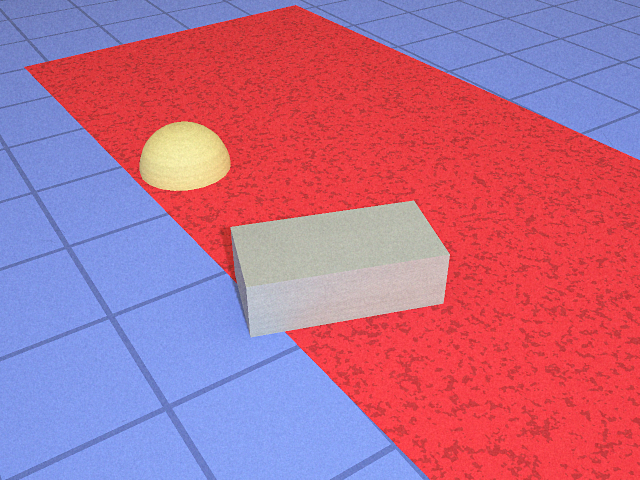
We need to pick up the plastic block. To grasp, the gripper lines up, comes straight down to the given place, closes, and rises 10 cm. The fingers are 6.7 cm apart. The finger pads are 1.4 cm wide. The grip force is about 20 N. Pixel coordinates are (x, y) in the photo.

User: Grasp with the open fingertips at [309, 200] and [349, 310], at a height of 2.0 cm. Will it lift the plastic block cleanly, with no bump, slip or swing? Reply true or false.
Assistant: true
